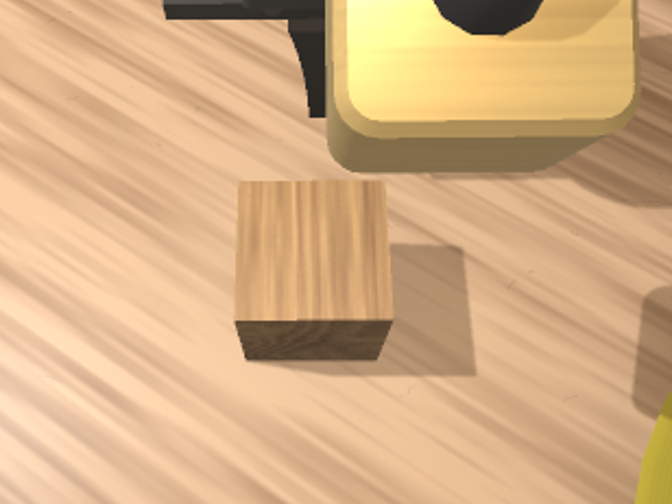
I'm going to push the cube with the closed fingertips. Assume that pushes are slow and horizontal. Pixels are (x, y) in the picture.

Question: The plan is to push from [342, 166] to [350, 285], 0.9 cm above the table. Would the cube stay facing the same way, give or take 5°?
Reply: No.
